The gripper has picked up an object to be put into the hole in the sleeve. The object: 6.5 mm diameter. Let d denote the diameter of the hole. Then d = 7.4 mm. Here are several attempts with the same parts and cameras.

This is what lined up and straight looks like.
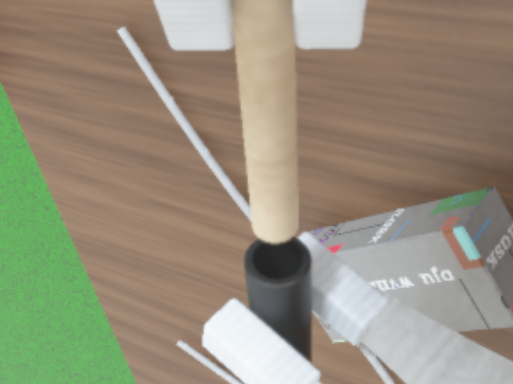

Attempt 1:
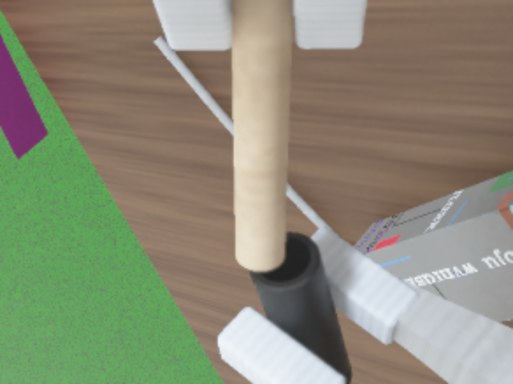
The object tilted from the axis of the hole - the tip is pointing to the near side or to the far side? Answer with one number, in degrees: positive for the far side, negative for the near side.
-7.8
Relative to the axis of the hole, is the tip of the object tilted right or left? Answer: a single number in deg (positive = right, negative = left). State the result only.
-15.1
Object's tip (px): (260, 254)
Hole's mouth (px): (283, 259)

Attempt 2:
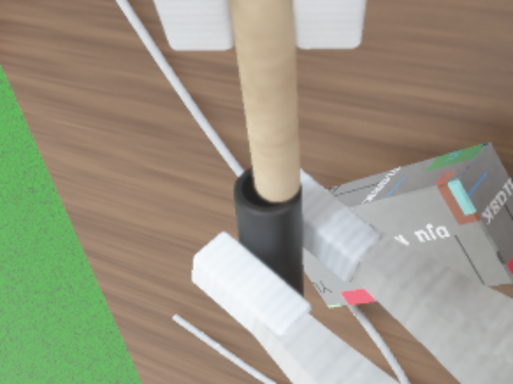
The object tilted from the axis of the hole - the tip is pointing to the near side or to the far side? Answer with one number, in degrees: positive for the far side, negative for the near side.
13.7
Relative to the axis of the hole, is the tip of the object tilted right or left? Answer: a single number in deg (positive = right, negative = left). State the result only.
1.1
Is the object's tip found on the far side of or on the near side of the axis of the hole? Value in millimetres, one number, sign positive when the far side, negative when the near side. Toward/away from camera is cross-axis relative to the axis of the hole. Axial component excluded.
0
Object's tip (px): (277, 181)
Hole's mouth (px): (267, 187)

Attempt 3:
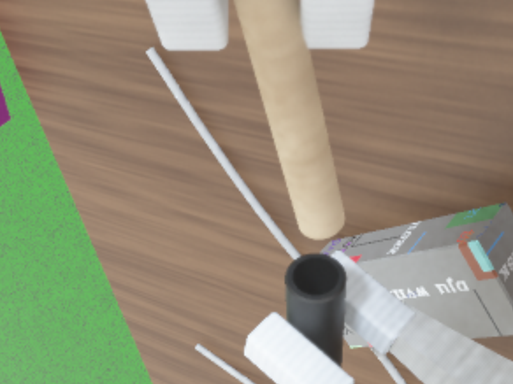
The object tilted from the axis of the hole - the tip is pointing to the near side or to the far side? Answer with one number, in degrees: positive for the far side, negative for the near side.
0.6
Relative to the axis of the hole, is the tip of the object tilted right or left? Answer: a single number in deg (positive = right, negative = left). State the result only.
9.3
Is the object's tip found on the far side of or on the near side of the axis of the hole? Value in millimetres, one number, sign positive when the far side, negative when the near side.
-5
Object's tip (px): (321, 220)
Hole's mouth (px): (315, 276)

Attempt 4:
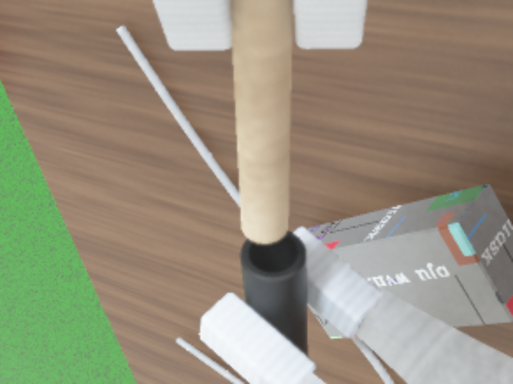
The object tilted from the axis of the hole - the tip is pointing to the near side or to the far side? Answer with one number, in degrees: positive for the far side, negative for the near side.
-0.1
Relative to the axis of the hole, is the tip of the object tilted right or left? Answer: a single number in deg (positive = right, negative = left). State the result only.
-2.2
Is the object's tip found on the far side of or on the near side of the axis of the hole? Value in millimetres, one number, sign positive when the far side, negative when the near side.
-2
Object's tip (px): (264, 224)
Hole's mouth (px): (273, 252)
